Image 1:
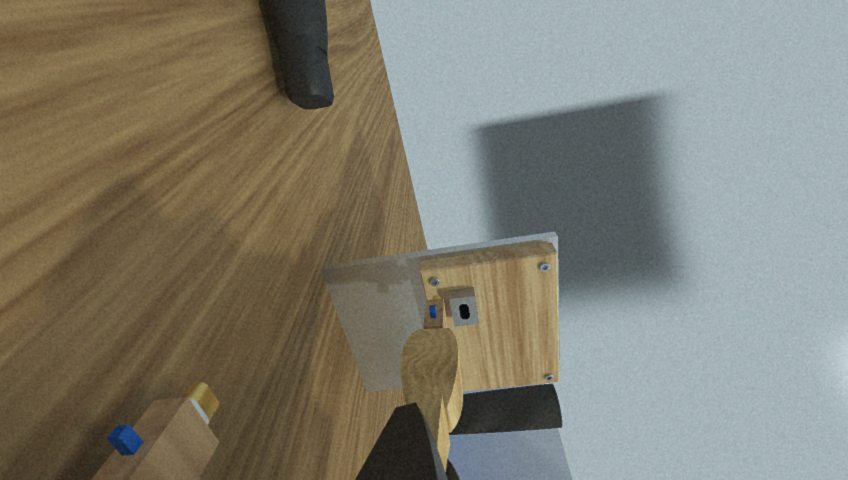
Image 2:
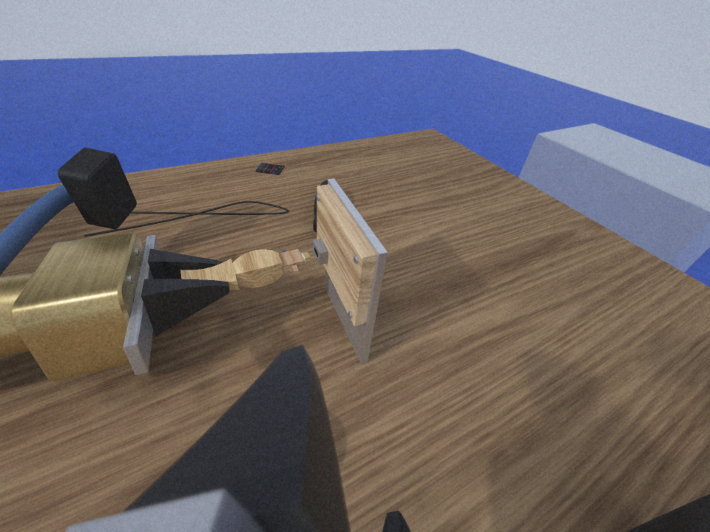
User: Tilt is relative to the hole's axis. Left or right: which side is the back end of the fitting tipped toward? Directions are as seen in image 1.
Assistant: Left
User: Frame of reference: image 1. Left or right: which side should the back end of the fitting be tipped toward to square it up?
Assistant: Right
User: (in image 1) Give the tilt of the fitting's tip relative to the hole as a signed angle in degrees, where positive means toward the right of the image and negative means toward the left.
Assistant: +2°
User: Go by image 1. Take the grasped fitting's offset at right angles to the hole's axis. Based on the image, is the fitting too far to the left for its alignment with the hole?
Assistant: Yes
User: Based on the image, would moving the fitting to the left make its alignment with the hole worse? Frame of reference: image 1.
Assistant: Yes
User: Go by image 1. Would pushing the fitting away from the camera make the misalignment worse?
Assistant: No
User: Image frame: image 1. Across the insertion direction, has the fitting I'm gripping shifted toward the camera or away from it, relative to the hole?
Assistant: It has shifted toward the camera.
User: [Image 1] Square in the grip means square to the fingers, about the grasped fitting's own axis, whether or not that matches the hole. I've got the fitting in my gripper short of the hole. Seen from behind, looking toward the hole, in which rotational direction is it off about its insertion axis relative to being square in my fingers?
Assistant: Clockwise
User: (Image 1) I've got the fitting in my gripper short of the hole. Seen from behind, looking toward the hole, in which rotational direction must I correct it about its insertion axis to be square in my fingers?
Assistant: Counter-clockwise
